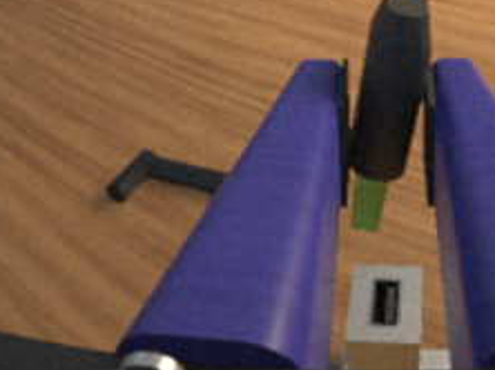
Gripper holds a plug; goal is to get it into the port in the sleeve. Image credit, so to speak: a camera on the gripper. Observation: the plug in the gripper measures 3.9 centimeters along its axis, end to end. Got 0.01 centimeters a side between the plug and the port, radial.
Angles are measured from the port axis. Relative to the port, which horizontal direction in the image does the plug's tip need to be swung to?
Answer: Right

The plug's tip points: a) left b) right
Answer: a

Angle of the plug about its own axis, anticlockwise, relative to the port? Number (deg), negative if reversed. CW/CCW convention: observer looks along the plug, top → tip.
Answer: 4

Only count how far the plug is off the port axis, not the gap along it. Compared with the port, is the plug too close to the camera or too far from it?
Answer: Too close

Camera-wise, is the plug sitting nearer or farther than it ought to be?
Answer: nearer
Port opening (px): (385, 302)
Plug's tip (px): (364, 208)
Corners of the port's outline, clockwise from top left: (375, 279), (399, 280), (397, 325), (370, 324)
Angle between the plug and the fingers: 88°
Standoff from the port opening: 25.3 mm
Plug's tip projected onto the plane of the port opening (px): (368, 308)
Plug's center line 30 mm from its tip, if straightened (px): (360, 53)
